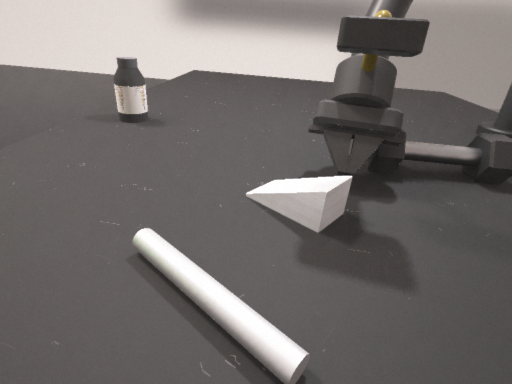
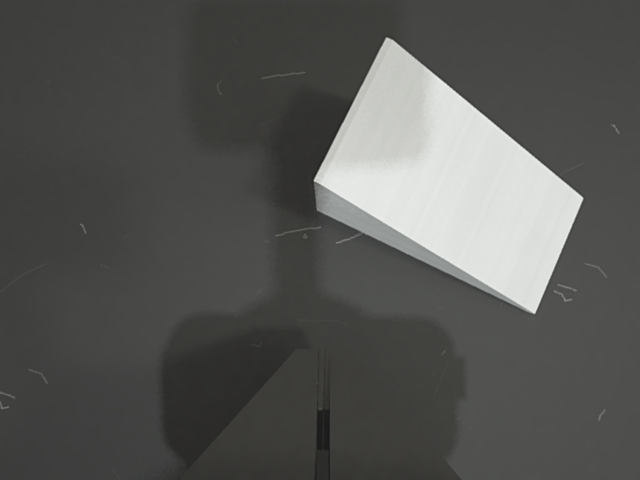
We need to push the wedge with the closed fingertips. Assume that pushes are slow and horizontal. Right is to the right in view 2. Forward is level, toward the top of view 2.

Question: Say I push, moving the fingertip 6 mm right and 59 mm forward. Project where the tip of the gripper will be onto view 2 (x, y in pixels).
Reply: [342, 186]

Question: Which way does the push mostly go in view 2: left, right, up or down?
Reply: up

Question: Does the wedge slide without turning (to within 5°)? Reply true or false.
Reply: false

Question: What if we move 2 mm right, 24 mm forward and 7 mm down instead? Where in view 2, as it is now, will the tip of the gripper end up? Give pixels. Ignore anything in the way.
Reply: [329, 290]

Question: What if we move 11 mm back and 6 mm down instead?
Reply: [324, 400]
